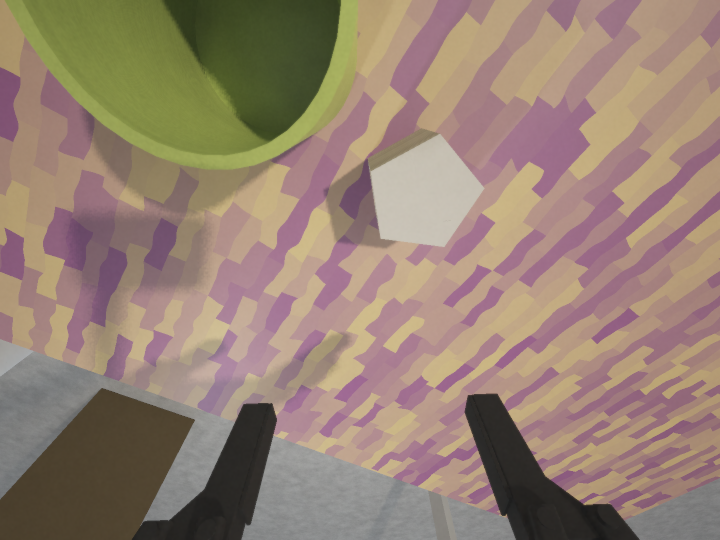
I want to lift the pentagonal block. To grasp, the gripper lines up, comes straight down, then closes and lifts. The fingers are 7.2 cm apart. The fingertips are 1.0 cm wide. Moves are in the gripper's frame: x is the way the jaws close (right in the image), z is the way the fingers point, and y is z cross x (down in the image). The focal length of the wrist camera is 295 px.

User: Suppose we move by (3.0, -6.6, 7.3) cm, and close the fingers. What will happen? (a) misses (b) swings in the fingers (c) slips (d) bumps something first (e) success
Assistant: e

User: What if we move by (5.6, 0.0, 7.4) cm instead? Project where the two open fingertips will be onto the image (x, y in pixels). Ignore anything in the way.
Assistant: (398, 295) and (519, 290)

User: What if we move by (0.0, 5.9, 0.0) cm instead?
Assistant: (298, 491) and (450, 485)
